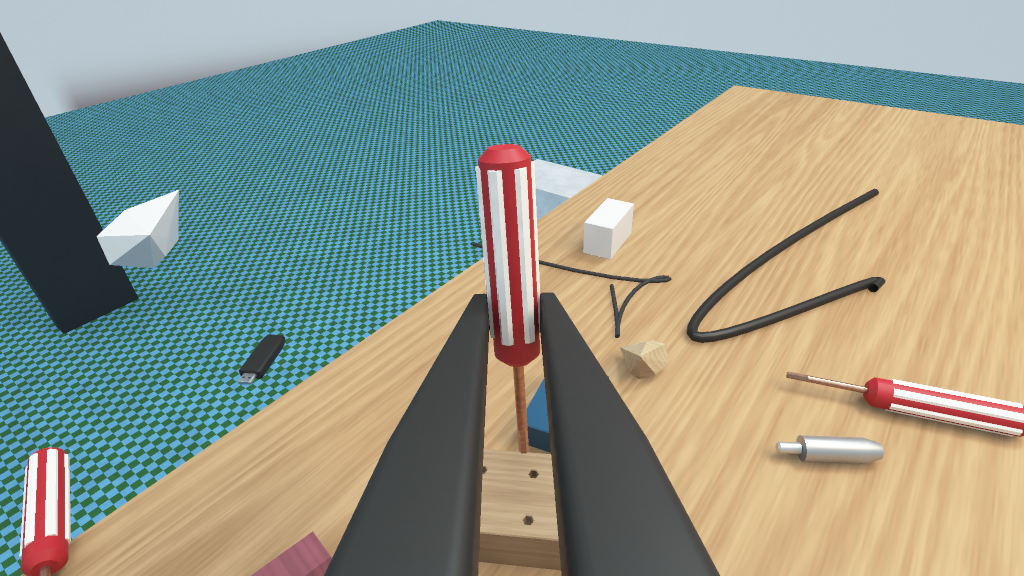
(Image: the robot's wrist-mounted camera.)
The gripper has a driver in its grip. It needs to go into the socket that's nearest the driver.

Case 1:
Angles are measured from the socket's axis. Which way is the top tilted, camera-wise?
Away from the camera.

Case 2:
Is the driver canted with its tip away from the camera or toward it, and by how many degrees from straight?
Tip toward the camera, 11°

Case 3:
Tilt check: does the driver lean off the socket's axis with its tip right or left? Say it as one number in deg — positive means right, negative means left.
1

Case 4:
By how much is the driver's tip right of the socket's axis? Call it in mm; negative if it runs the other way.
-0.5

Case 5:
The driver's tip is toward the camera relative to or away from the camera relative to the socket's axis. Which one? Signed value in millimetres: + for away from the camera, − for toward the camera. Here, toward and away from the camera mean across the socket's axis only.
0.9

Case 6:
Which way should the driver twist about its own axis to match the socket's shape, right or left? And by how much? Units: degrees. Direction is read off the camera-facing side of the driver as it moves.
Unclear from this view: somewhere between 30 degrees left and 2 degrees left. A closer look or another angle would help.
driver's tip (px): (523, 450)
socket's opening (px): (528, 519)
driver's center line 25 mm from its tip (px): (520, 392)
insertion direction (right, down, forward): [0.04, 0.82, 0.57]
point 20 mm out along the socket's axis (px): (526, 489)
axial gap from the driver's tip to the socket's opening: 41.1 mm
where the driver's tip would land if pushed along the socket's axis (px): (526, 517)
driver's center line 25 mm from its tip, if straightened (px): (521, 401)
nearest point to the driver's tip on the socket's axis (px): (525, 452)
